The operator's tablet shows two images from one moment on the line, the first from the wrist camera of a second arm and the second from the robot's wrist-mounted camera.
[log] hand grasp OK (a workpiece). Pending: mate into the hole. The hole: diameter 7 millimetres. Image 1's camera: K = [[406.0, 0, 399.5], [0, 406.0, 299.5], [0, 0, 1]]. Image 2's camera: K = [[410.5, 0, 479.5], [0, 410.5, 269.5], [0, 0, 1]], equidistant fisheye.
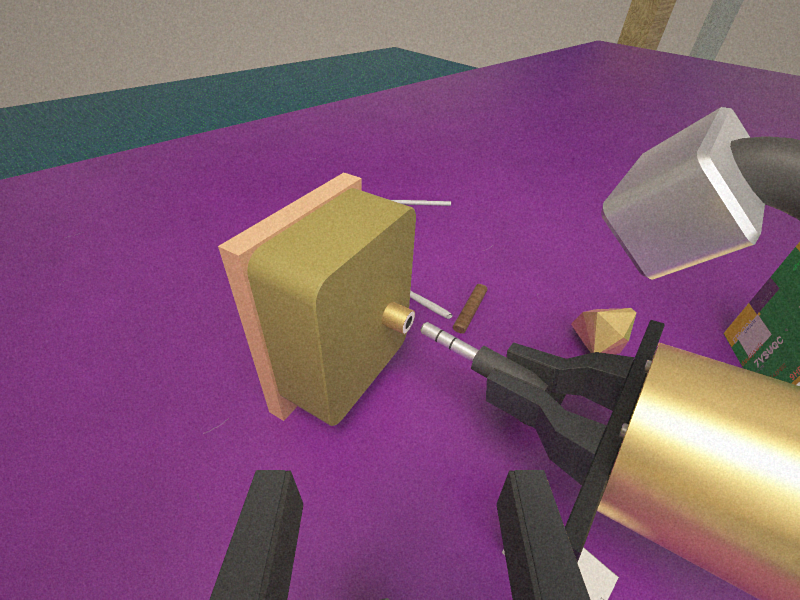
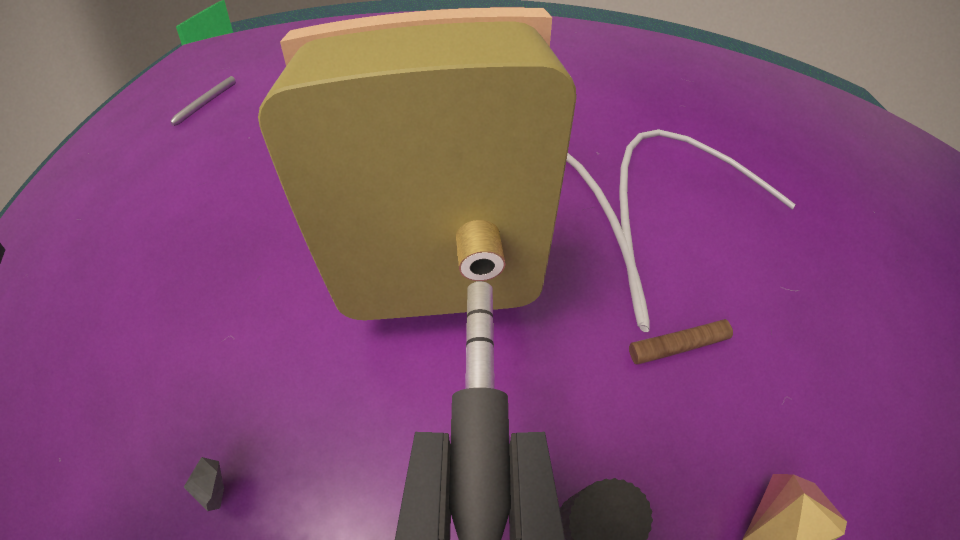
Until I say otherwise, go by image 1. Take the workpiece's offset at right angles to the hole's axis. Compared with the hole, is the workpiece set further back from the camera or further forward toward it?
Further forward
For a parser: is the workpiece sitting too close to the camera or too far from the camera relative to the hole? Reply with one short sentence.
It is too close to the camera.
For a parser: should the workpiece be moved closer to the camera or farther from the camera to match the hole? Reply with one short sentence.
It should be moved farther from the camera.
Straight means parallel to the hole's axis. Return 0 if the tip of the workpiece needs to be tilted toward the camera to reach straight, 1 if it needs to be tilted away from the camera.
0
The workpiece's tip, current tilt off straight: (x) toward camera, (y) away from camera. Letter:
y
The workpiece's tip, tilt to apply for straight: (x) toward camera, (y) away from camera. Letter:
x
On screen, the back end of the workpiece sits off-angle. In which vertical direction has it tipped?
Down
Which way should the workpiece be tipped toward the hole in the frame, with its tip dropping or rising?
dropping
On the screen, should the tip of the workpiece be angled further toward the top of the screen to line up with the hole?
No
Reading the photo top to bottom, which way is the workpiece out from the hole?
Toward the top
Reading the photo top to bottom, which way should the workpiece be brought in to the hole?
Toward the bottom
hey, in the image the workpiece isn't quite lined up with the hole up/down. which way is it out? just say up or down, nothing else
up
